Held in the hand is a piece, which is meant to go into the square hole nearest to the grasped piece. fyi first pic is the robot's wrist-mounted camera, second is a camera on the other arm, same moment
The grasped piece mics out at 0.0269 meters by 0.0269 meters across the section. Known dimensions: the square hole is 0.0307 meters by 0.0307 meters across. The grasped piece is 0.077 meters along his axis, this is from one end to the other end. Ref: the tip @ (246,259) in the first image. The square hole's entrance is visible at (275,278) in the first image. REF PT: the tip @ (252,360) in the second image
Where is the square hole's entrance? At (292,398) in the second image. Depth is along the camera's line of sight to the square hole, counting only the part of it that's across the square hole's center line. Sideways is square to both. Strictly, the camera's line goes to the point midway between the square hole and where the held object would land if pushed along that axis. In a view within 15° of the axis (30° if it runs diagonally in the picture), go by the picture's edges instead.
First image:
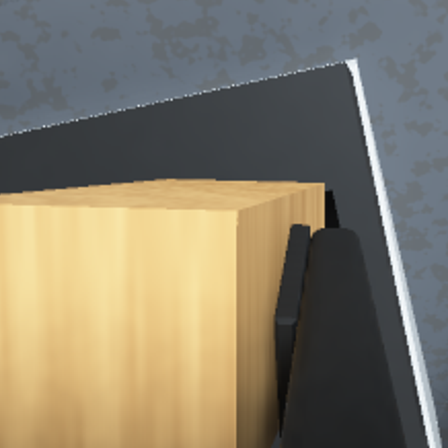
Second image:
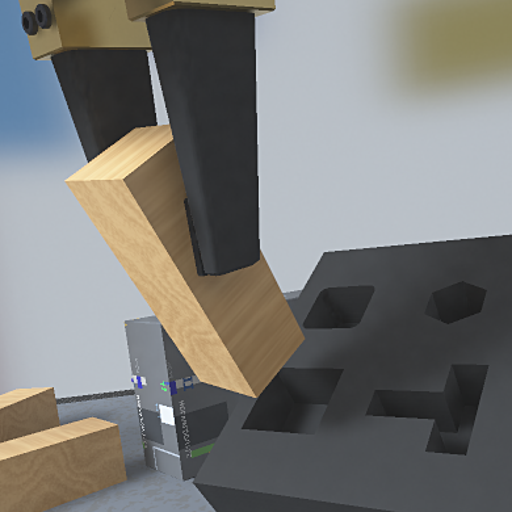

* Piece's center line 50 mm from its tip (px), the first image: (166,309)
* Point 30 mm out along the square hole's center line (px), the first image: (249,302)
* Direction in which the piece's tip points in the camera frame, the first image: [0.04, -0.14, 0.99]
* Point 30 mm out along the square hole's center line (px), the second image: (259,339)
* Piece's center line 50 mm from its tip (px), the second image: (179,236)
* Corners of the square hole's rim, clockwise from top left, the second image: (274,367), (344,368), (314,434), (240,428)
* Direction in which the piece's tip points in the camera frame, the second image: [0.36, 0.72, 0.59]
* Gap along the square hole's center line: 2.73 cm
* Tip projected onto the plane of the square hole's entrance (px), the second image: (283,413)
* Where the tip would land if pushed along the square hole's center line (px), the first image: (270,243)
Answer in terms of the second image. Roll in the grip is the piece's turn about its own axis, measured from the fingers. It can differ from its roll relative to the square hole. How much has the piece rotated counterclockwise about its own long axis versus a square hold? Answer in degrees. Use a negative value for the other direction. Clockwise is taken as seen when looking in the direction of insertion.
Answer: -0.2
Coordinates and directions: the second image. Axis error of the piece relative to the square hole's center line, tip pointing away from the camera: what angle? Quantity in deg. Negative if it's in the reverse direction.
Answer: 0.1
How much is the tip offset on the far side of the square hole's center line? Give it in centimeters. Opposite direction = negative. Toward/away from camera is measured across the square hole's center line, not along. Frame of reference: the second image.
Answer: -0.46
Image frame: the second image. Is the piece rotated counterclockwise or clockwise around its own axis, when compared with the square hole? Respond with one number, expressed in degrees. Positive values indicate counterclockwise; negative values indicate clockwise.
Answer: -13.1
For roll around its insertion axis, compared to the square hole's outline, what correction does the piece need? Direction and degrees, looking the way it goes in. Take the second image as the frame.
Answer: Counterclockwise 13.1°
